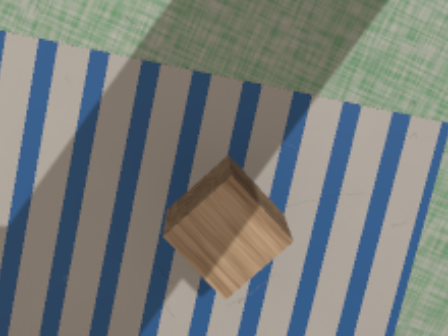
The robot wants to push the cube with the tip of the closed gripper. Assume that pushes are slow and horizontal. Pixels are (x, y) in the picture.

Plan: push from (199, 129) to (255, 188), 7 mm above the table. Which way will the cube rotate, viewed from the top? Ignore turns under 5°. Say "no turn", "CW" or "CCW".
CW
